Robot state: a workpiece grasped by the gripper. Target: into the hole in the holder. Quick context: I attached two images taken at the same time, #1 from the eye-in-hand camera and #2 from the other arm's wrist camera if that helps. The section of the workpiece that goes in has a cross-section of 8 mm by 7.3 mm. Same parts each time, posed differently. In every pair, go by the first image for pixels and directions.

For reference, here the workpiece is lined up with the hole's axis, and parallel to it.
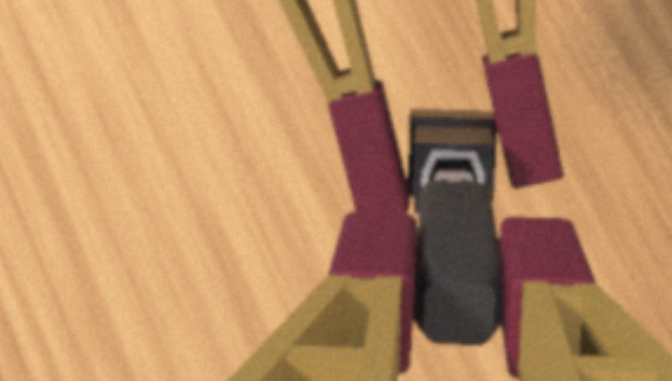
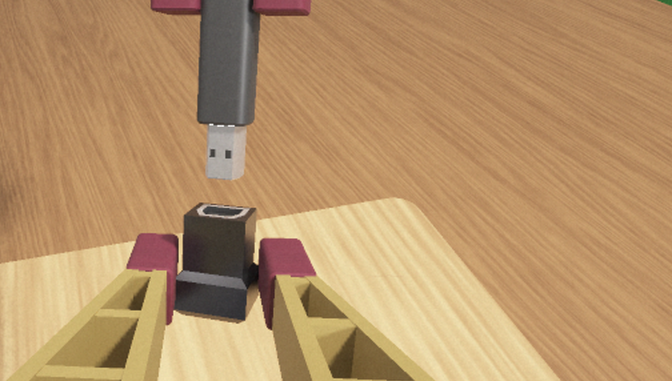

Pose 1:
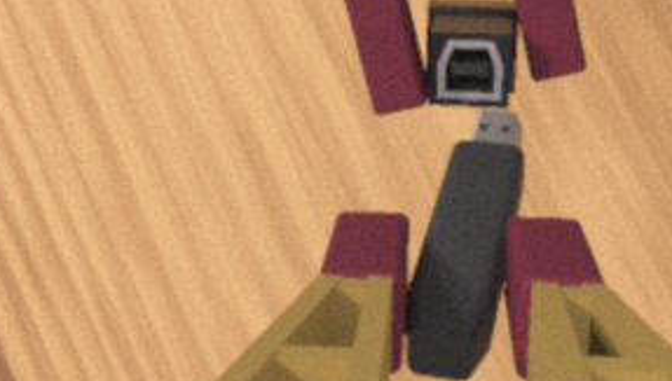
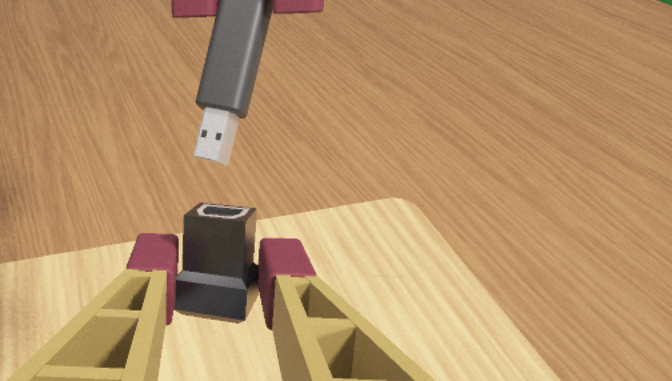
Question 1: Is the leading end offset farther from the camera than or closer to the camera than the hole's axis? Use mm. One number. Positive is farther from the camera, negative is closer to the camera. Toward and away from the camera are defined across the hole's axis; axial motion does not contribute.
7.2
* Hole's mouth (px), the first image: (470, 70)
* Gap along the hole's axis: 10.3 mm

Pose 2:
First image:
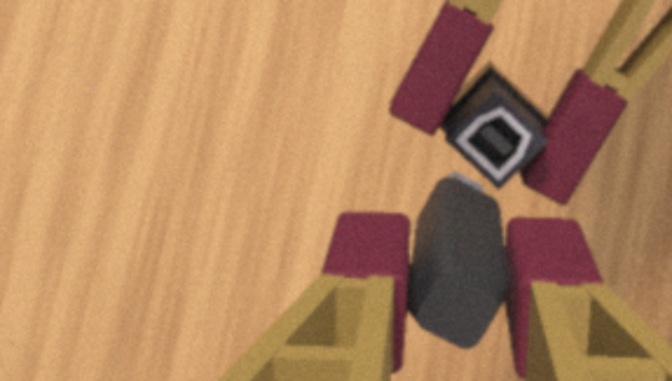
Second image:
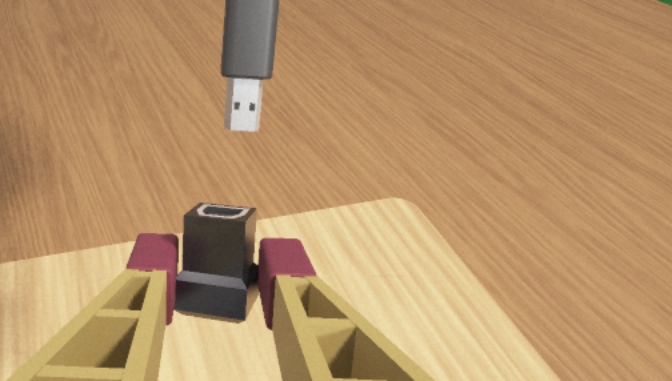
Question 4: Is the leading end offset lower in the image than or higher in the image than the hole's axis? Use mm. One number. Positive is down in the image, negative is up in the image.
5.5
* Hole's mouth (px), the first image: (496, 141)
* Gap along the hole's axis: 17.9 mm

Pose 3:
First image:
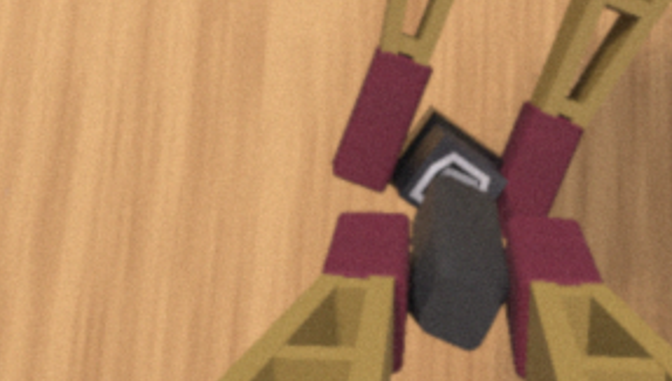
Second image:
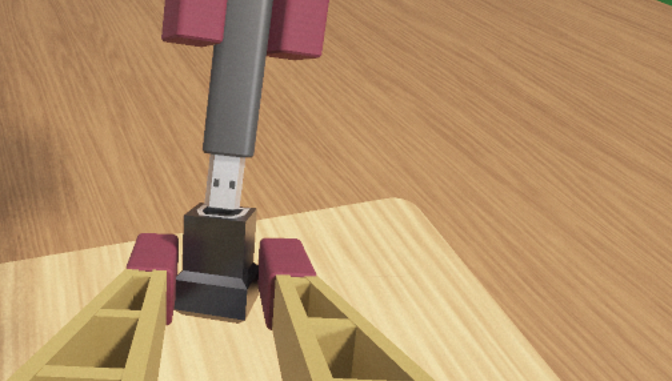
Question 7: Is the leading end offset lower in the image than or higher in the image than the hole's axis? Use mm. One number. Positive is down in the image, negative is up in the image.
0.3
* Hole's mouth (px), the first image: (453, 189)
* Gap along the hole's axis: 1.1 mm

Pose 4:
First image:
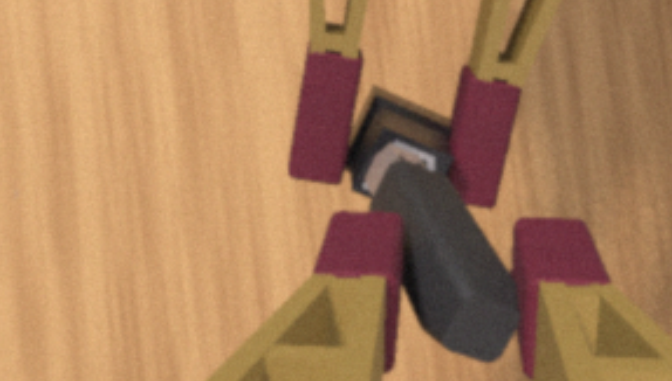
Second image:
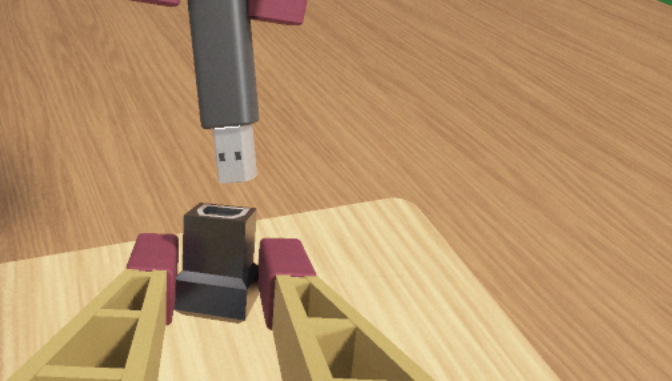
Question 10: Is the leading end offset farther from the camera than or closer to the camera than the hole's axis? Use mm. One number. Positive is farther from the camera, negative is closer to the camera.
-4.4
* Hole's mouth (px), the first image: (402, 174)
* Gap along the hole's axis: 8.2 mm
